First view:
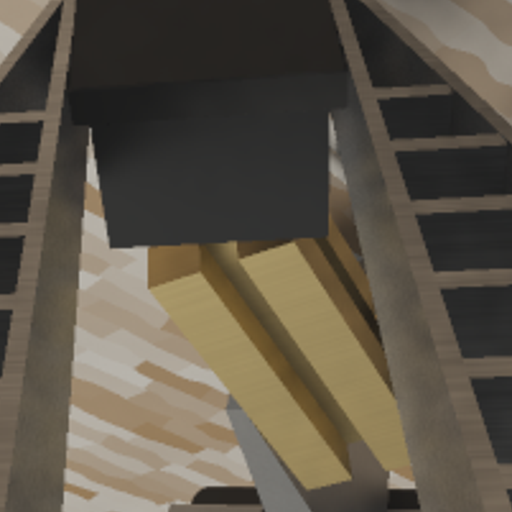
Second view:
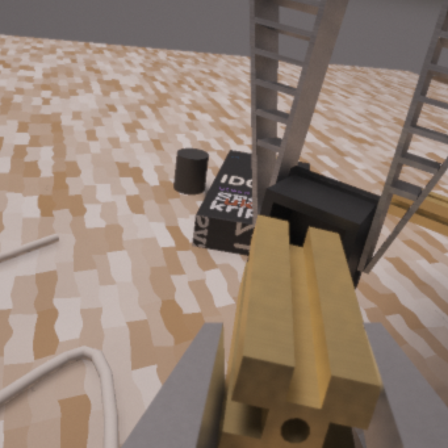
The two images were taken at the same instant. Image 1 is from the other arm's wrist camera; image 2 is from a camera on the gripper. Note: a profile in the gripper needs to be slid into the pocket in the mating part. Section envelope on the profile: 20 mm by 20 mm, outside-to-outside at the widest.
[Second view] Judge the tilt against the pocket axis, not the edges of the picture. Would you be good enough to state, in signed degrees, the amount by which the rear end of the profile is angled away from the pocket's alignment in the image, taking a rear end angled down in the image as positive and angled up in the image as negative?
+5.9°
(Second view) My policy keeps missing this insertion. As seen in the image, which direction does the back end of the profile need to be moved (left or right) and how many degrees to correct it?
Left, 21.5 degrees
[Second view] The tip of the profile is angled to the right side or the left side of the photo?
It is angled to the left side.
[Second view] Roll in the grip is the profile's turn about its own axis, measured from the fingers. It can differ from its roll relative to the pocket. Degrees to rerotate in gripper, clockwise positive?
-14.1°
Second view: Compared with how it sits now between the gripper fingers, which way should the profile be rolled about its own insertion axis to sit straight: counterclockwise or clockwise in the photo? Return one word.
counterclockwise
